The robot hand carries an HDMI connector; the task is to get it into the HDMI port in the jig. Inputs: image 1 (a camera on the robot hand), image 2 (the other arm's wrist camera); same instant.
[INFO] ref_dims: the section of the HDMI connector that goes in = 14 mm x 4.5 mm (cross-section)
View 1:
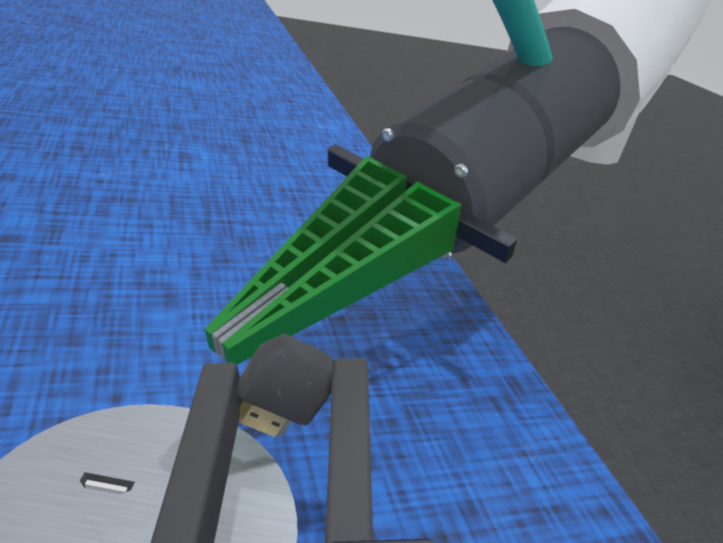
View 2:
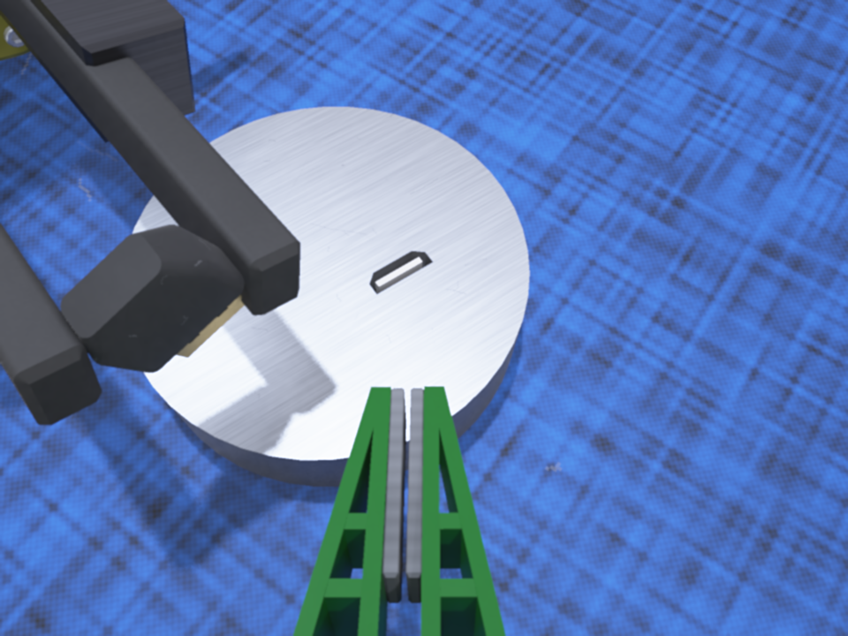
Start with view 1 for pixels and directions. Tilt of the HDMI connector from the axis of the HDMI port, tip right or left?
Left
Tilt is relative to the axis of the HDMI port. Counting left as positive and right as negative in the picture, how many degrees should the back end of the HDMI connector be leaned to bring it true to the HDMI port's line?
21°
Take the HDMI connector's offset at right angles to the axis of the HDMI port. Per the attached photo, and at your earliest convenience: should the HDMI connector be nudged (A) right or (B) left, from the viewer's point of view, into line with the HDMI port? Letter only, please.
B
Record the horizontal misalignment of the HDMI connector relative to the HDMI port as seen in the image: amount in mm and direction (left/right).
38.9 mm right
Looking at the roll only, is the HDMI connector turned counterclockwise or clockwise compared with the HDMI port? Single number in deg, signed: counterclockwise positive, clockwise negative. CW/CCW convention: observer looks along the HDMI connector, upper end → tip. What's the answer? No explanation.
5
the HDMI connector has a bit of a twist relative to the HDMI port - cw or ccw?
ccw
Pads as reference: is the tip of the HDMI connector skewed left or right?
Left
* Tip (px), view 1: (258, 424)
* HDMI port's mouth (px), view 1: (106, 483)
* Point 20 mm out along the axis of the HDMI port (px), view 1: (103, 433)
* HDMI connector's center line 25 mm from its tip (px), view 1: (304, 356)
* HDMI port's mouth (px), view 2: (399, 269)
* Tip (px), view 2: (212, 319)
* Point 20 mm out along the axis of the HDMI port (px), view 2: (397, 216)
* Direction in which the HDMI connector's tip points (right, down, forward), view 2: [0.21, 0.16, 0.96]
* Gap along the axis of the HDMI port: 28.6 mm
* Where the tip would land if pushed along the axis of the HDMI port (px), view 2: (248, 383)
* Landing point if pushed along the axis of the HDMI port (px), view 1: (248, 495)
